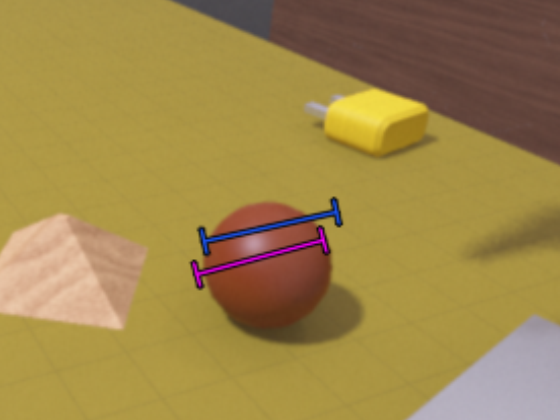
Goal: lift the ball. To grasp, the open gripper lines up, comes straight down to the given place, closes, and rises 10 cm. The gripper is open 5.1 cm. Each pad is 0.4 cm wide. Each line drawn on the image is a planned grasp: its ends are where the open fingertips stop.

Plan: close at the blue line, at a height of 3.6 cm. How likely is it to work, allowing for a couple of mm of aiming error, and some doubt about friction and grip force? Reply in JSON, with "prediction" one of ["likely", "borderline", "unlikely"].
{"prediction": "unlikely"}
